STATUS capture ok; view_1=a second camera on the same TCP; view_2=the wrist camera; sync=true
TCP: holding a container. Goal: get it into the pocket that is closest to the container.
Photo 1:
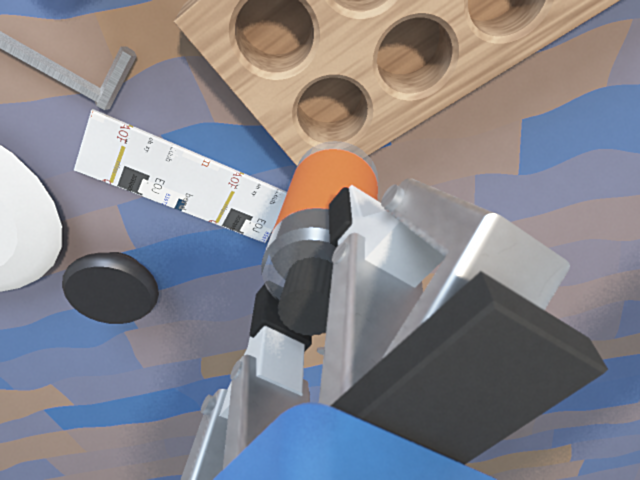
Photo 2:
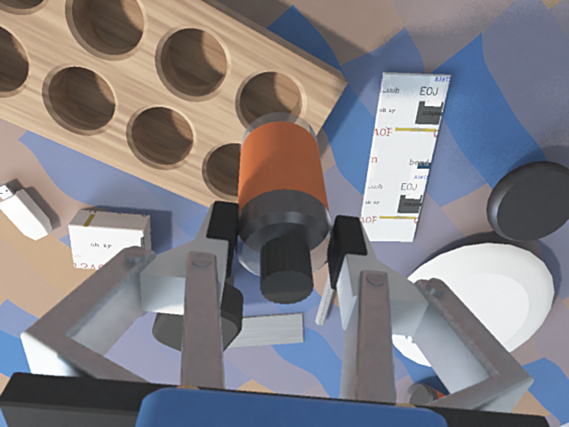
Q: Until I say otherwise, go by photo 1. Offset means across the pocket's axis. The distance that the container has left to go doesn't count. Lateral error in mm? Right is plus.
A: -2 mm
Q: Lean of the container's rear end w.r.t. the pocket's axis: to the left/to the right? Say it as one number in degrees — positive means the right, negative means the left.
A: -9.2
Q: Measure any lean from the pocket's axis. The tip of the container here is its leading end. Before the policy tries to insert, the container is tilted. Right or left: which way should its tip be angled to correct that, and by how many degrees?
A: Left, 9.2 degrees
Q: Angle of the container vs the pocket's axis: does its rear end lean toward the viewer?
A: yes
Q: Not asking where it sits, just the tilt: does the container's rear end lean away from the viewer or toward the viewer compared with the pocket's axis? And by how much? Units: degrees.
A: toward, 7.2°
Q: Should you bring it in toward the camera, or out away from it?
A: In toward the camera
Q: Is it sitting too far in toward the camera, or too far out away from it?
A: Too far out away from it
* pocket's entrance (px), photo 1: (332, 114)
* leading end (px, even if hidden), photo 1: (337, 177)
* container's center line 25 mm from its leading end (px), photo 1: (328, 215)
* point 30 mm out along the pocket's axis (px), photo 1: (339, 151)
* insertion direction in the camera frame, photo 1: [-0.05, -0.63, 0.77]
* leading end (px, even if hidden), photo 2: (279, 142)
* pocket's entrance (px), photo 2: (271, 104)
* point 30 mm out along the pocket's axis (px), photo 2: (272, 126)
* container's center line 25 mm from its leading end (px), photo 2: (281, 184)
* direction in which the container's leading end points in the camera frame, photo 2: [-0.04, -0.67, 0.74]
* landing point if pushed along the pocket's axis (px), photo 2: (275, 107)
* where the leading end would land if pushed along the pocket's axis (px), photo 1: (328, 117)
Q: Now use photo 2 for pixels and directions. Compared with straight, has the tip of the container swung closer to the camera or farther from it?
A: closer
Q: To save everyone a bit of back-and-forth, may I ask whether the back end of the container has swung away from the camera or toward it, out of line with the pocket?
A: Away
